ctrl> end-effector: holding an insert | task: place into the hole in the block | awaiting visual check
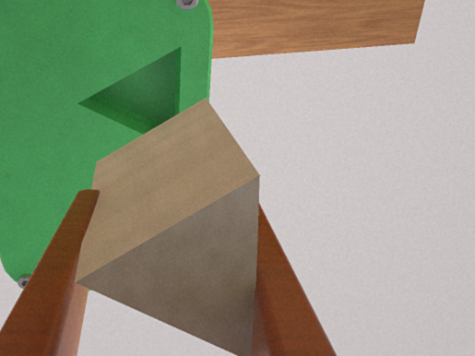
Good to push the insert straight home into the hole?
No. Tilt the insert's tail end 14° to the far side, pivoting on its tip. Move the insert 2.7 mm left and 2.4 mm to the far side. Then guide it straight in.
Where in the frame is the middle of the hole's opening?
(145, 101)
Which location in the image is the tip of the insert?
(169, 159)
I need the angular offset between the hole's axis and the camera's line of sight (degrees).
28°
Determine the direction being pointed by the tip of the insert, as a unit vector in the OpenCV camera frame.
[-0.08, -0.19, 0.98]
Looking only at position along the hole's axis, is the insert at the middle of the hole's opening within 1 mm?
no
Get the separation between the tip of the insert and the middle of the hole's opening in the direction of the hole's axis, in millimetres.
24.4 mm
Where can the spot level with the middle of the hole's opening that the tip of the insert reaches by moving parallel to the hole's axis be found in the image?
(157, 89)
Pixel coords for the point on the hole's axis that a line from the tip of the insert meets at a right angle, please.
(153, 175)
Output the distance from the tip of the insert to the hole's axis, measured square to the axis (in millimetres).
3.6 mm
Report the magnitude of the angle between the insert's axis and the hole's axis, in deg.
14°
